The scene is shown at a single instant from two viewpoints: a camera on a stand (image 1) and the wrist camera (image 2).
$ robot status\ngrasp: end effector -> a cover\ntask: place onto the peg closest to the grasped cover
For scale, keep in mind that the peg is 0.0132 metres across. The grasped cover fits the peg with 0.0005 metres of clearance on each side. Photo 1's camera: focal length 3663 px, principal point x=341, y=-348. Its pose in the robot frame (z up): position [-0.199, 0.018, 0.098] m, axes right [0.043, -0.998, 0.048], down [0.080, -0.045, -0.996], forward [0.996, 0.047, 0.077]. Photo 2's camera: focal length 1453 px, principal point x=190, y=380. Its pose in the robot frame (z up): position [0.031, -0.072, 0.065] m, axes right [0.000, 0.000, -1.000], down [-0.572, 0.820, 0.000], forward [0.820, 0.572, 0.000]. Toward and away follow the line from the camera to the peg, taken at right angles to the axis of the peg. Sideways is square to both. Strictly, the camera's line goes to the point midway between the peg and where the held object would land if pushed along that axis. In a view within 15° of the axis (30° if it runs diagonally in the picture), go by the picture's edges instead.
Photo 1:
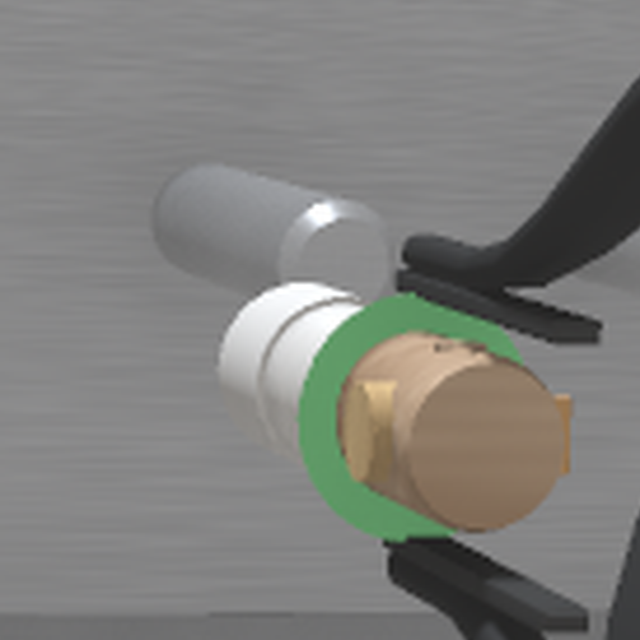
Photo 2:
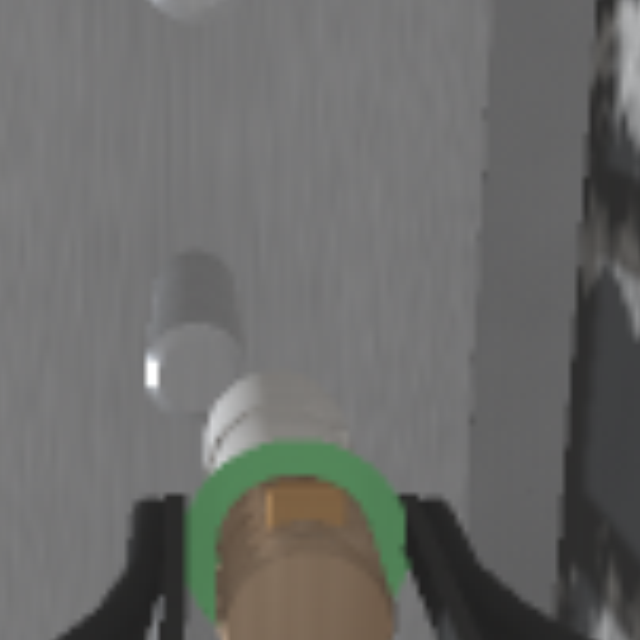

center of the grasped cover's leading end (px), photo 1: x=300, y=368
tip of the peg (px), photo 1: x=344, y=265
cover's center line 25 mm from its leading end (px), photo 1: x=376, y=400
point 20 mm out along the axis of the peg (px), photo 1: x=405, y=286
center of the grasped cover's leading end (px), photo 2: x=276, y=437
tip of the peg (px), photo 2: x=196, y=376
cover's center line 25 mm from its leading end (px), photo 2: x=288, y=507
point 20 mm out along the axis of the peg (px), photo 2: x=197, y=421
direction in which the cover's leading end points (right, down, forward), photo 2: [0.01, -0.26, 0.97]
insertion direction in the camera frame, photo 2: [0.00, -0.26, 0.97]
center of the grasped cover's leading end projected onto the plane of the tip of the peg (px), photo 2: x=273, y=423
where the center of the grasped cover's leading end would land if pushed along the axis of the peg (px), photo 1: x=282, y=360
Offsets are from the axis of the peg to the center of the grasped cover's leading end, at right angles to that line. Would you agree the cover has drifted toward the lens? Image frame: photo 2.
No
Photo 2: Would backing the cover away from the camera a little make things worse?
Yes
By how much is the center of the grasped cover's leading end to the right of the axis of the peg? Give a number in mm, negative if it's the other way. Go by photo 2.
9
